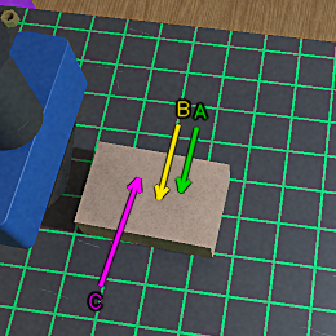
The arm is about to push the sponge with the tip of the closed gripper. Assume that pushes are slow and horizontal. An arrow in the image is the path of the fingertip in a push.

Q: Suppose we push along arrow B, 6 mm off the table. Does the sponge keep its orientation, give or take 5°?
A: Yes
